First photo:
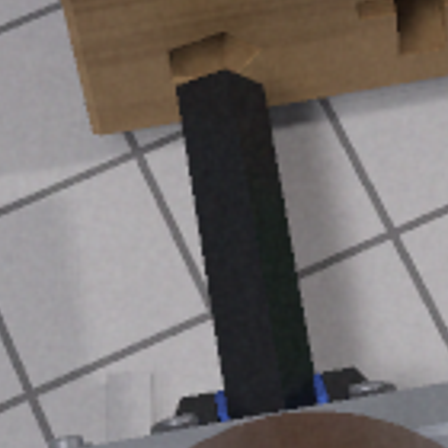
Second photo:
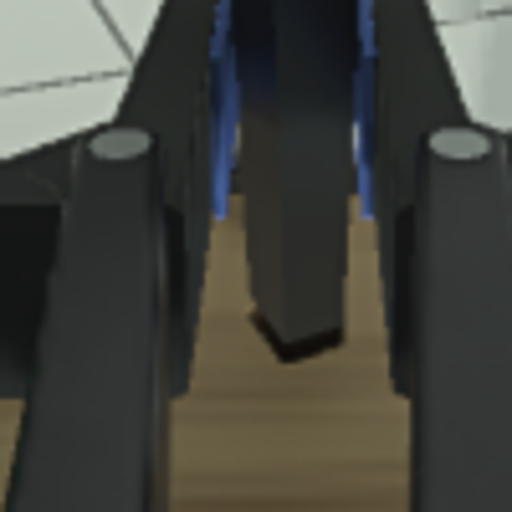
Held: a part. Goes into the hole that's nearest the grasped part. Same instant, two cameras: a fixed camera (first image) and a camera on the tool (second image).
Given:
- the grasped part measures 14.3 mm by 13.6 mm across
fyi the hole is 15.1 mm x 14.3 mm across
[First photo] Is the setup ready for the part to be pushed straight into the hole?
Yes. It's lined up and straight, so slide it straight in.
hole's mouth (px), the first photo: [211, 58]
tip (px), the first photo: [215, 90]
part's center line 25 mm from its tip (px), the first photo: [240, 234]
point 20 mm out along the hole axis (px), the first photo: [230, 171]
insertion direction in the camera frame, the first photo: [-0.16, -0.81, 0.57]
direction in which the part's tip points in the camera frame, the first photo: [-0.17, -0.81, 0.56]
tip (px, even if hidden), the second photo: [301, 296]
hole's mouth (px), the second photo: [300, 313]
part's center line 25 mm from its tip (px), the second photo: [301, 210]
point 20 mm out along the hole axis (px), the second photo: [300, 250]
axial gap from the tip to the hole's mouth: 6 mm
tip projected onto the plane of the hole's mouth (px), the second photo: [301, 313]
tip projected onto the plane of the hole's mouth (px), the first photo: [210, 59]
